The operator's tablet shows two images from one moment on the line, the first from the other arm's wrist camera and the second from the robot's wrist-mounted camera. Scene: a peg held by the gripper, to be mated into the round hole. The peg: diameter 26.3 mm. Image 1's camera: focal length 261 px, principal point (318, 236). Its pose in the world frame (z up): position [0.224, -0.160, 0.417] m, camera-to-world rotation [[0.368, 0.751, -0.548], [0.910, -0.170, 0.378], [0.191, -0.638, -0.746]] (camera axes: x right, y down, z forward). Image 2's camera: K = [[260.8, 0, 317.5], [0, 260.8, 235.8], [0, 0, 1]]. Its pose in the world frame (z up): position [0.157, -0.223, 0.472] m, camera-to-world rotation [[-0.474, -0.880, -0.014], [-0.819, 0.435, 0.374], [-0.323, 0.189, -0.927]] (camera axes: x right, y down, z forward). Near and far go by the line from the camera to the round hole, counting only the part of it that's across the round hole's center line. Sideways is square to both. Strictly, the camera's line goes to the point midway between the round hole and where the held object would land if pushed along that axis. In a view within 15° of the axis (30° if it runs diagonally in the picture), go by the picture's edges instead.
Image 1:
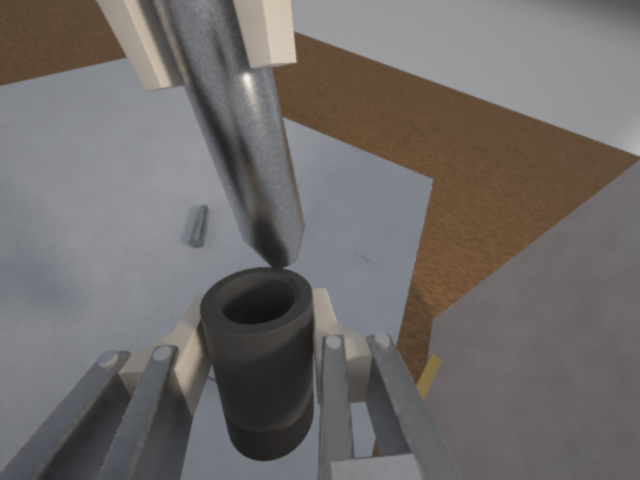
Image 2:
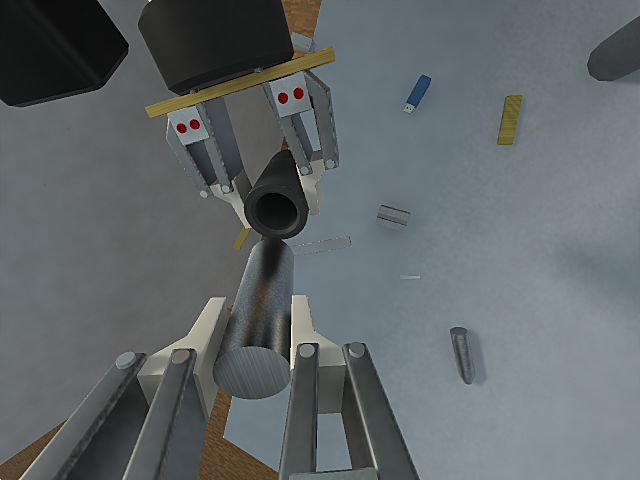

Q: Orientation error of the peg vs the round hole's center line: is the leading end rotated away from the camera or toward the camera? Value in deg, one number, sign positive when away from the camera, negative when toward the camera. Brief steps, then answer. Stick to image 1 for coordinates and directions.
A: If it were straight, the peg would be seen about 61° from end-on
It's seen about 55° from end-on
Its tail end leans 61 - 55 = 6° toward the camera, so its leading end points away from the camera
=> 6
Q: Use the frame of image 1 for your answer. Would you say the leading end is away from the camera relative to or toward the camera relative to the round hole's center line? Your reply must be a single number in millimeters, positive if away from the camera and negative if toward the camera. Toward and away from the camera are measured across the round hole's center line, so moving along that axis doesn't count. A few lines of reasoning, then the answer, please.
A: Image 1: leading end at (283, 258), round hole at (258, 294)
Image 2: leading end at (274, 246), round hole at (275, 213)
Let g be the gap along the axis, d the offset away from image 1's camera, and s the offset to the right in image 1
s ≈ 11.0 mm
In image 1 it looks 13.6 mm out along the axis: 0.81 g + 0.58 d - 0.04 s = 13.6
In image 2 it looks 7.0 mm across the axis (right is positive): 0.72 d - 0.7 s = 7.0
Solving: g = 2.7 mm, d = 20.4 mm
=> 20.4
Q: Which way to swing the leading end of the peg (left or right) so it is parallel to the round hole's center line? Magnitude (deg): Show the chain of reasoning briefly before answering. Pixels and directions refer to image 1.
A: Leading end at (283, 258)
50 mm back along its center line: (248, 141)
If it were straight, that would be at (275, 136)
The difference has a component of 28.3 px left
At about 2.93 px/mm, that's 28.3 / 2.93 = 9.7 mm
Its tail end leans asin(9.7 / 50) = 11° that way, so its leading end points right
=> left, 11 degrees
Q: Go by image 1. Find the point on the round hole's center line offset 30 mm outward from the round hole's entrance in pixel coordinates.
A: (249, 216)
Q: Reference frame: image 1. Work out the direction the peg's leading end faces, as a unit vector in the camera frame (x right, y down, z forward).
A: [0.17, 0.83, 0.53]
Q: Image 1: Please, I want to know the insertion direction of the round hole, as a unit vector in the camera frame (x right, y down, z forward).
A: [0.00, 0.91, 0.41]
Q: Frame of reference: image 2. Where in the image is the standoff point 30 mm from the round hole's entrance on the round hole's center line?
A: (263, 242)
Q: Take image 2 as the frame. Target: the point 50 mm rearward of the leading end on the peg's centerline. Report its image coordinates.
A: (266, 293)
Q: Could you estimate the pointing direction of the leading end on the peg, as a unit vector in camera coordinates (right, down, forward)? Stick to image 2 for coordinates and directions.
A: [-0.07, -0.43, 0.90]
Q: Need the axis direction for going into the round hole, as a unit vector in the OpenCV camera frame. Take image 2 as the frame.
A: [0.07, -0.57, 0.82]
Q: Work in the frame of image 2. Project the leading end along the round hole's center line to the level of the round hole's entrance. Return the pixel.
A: (275, 243)
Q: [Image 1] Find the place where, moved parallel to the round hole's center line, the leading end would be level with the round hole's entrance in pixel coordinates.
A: (283, 263)
